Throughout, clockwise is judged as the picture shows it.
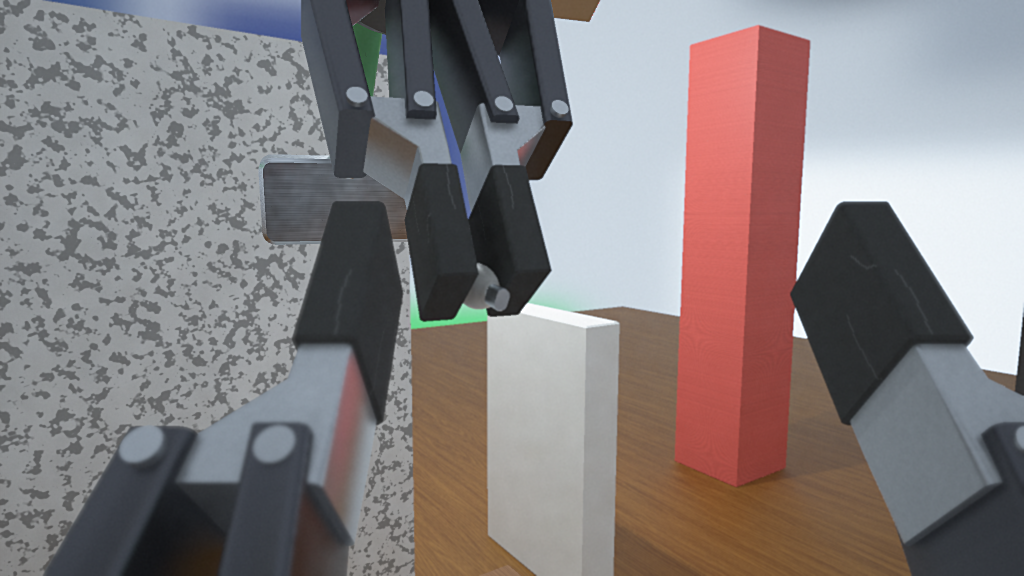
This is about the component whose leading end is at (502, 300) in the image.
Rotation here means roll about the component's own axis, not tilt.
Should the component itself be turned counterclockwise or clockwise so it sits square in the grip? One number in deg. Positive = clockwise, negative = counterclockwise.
-17

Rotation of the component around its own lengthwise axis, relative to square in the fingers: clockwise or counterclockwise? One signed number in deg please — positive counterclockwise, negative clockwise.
-17

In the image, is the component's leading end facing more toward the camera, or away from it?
Toward
